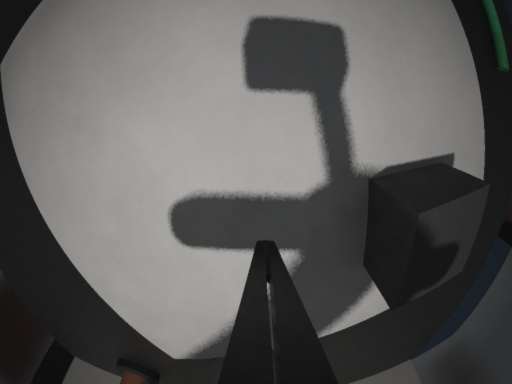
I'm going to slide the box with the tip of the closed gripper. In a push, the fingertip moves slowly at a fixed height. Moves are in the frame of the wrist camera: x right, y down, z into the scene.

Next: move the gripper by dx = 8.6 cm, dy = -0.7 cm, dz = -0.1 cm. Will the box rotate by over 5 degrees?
No
